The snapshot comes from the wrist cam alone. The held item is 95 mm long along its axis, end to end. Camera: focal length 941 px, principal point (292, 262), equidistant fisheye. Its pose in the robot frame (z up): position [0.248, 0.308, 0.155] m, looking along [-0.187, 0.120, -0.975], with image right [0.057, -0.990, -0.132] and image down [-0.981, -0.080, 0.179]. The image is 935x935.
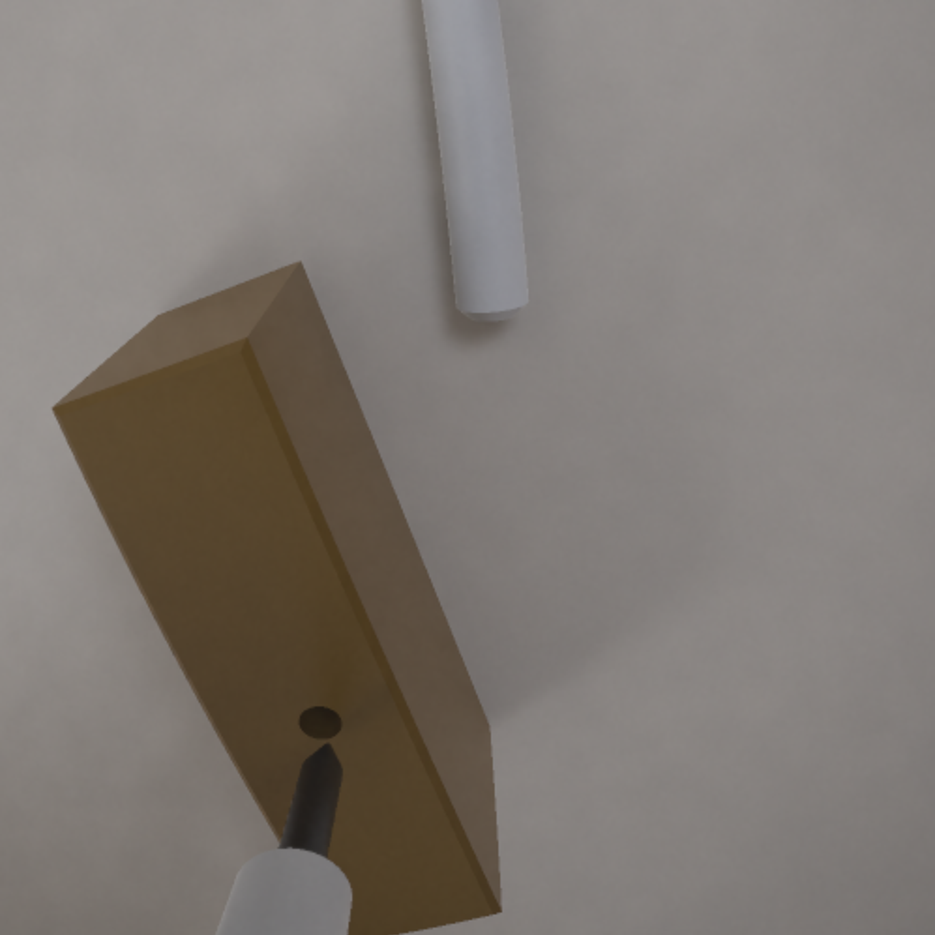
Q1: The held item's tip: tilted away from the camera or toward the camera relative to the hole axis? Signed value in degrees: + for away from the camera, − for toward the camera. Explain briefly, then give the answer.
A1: If it were straight, the held item would be seen about 40° from end-on
It's seen about 26° from end-on
Its back end leans 40 - 26 = 14° toward the camera, so its tip points away from the camera
Answer: +14
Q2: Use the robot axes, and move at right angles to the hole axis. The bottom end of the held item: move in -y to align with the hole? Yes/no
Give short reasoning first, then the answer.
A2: Move right ≈ -1.5 mm, along [-0.05, -1.00, 0.00]
Move away from the camera ≈ -2.6 mm, along [-1.00, 0.05, 0.00]
y: -1.5 × -1.0 + -2.6 × 0.05 = 1.4 mm
Answer: no
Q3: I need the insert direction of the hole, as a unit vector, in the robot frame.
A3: [0.00, 0.00, -1.00]
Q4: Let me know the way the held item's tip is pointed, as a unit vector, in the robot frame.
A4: [-0.24, -0.01, -0.97]
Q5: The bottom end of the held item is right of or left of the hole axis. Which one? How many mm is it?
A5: right, 1.5 mm
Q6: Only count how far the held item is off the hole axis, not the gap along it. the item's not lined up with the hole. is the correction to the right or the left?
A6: to the left
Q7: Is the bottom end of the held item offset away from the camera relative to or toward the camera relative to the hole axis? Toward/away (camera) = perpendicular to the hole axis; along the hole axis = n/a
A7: away
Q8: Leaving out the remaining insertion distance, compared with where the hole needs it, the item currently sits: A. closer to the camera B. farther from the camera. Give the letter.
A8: B
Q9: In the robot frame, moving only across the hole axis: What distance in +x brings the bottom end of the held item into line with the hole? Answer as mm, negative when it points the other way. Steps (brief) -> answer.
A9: Move right ≈ -1.5 mm, along [-0.05, -1.00, 0.00]
Move away from the camera ≈ -2.6 mm, along [-1.00, 0.05, 0.00]
x: -1.5 × -0.05 + -2.6 × -1.0 = 2.7 mm
Answer: +2.7
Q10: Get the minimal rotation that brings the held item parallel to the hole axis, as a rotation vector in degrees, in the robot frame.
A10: [1, -14, 0]
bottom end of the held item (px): (327, 745)
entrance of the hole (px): (320, 723)
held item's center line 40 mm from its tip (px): (288, 911)
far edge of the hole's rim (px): (317, 739)
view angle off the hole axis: 39 degrees
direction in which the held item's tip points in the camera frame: [0.13, 0.06, 0.99]
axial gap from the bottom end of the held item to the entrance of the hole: 1.4 mm
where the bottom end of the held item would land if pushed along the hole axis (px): (328, 739)
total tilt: 14 degrees
